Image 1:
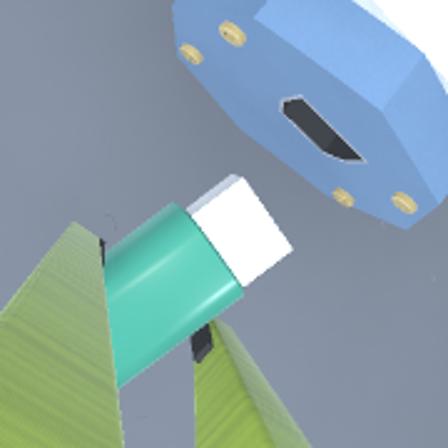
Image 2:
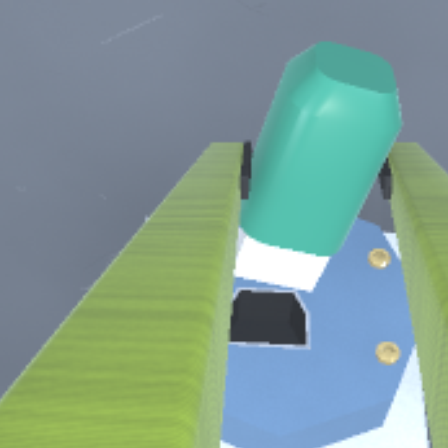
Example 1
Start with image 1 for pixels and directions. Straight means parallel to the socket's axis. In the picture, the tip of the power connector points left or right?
right

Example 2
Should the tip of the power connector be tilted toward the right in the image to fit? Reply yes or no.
no

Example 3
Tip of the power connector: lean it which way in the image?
Left

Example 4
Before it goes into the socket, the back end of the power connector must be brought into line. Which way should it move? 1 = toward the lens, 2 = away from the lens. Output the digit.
1
